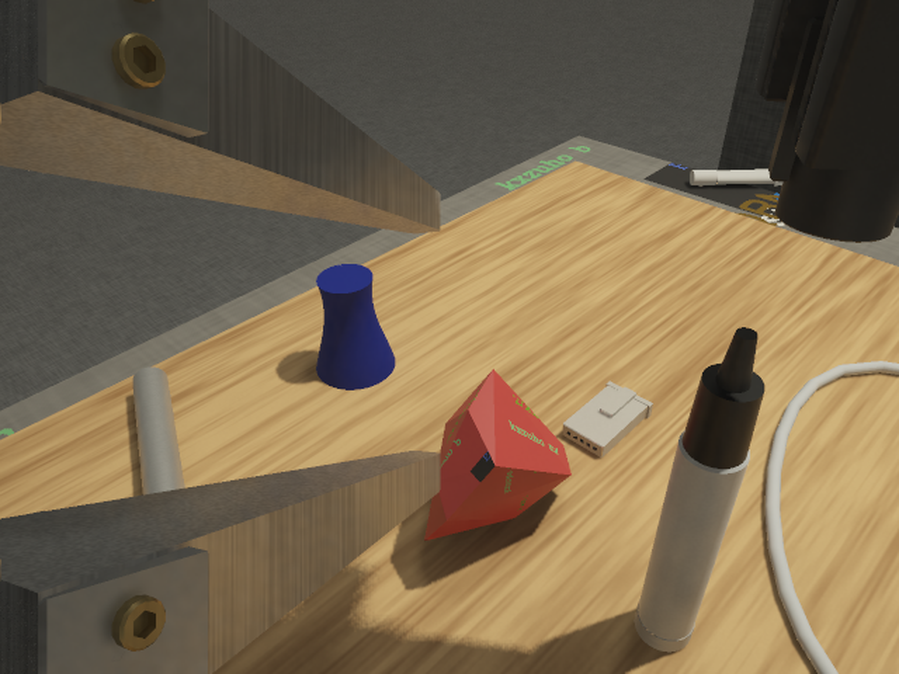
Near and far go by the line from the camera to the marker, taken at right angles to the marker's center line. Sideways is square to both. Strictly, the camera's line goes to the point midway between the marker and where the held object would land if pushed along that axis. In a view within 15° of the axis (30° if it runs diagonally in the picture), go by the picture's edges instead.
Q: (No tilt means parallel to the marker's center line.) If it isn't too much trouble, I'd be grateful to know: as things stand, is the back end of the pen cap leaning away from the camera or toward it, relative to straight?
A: Away
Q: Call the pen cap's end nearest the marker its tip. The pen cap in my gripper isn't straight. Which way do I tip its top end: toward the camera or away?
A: Toward the camera.
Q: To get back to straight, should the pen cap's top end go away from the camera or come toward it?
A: Toward
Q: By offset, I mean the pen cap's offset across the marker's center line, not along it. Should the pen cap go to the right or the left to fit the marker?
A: It should go to the left.
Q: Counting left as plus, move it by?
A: 6.9 mm
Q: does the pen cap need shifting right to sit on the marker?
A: no
